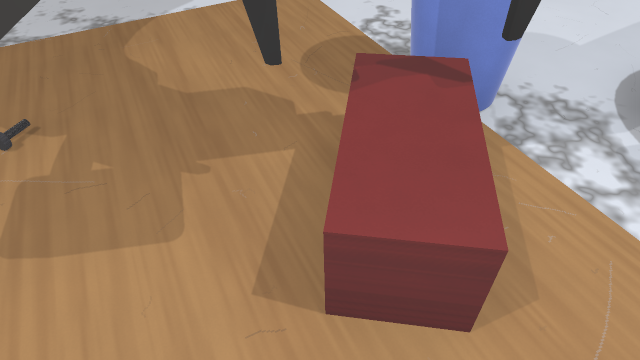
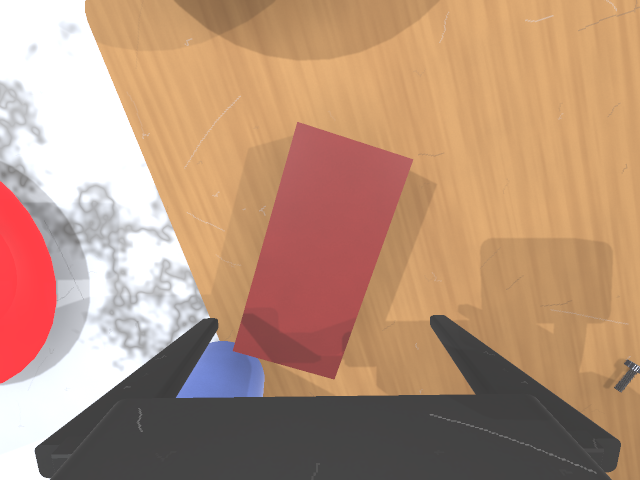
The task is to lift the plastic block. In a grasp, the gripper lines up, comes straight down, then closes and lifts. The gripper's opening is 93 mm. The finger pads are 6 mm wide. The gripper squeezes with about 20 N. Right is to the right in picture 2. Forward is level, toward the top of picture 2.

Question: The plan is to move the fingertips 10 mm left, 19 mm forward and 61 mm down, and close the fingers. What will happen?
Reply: It's held firmly, and lifts cleanly.

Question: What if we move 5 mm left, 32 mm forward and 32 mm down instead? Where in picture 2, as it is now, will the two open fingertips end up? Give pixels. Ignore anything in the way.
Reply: [223, 237] and [405, 234]

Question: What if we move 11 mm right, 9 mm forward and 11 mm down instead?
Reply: [247, 296] and [448, 293]
